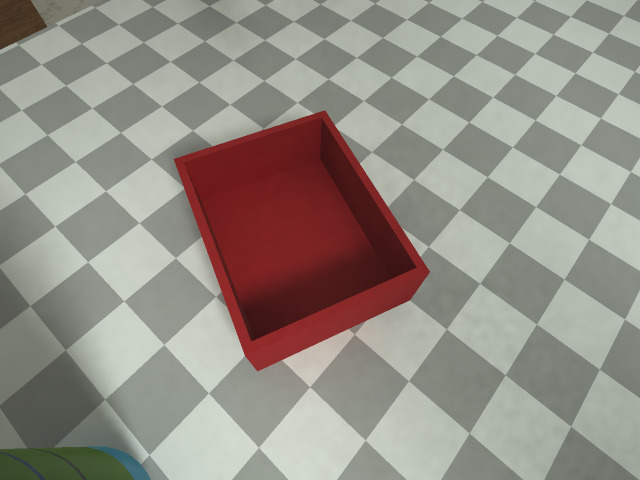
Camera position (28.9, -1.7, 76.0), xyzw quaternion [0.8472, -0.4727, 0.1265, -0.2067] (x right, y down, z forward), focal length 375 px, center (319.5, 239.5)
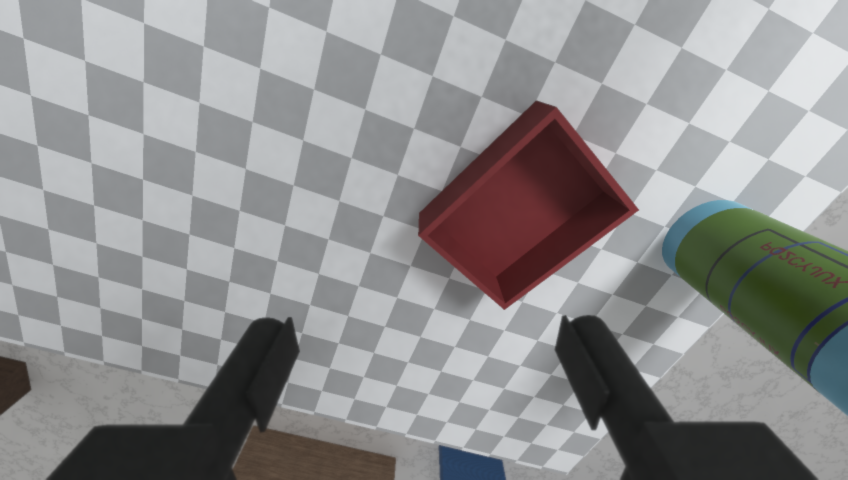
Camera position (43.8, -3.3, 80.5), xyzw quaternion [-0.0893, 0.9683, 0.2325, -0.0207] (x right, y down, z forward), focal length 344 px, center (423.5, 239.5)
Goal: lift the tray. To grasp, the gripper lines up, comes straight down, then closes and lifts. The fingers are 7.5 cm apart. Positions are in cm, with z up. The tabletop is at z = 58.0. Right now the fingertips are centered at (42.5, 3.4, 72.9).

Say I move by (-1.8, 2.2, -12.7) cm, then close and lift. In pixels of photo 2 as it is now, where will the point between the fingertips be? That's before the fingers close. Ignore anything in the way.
(447, 226)

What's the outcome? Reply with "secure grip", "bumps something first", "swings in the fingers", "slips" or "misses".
secure grip

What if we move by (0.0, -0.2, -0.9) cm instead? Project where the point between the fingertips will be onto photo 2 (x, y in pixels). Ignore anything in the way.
(427, 308)

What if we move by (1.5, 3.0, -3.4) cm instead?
(376, 325)

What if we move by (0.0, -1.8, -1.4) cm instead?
(437, 256)

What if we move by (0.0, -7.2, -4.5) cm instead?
(469, 55)
